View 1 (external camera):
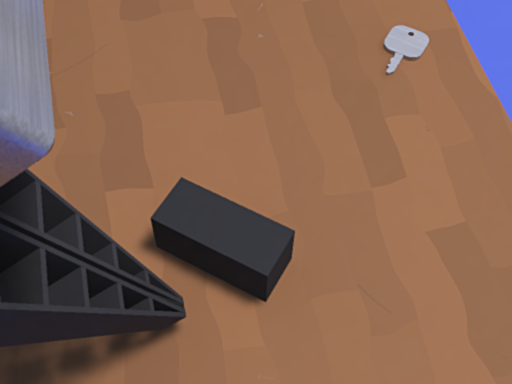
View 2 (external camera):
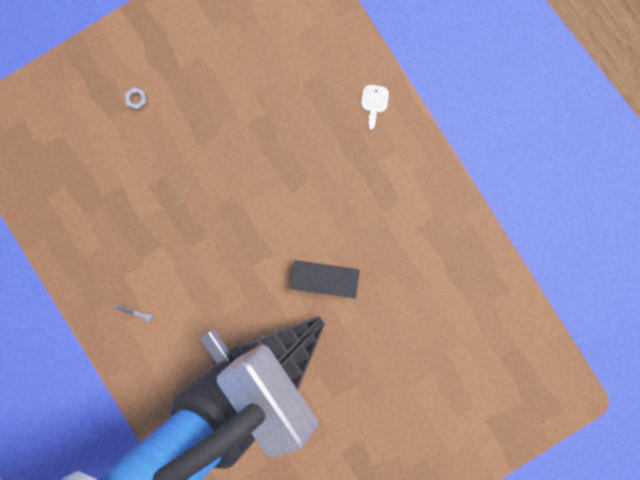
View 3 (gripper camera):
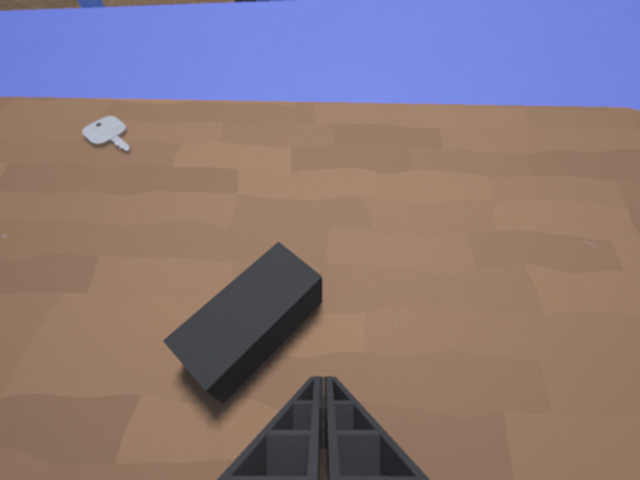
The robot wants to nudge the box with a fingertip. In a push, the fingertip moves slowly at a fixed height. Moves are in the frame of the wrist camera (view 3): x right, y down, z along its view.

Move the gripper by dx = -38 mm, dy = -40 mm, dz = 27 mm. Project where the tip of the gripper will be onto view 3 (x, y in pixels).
(246, 287)

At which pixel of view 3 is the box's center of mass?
(252, 319)

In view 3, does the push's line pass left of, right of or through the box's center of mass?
Right of it

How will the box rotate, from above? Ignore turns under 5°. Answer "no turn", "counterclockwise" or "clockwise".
counterclockwise

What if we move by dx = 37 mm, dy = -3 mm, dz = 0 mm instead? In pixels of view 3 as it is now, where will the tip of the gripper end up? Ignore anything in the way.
(412, 385)

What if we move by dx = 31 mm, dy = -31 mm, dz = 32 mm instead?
(384, 303)
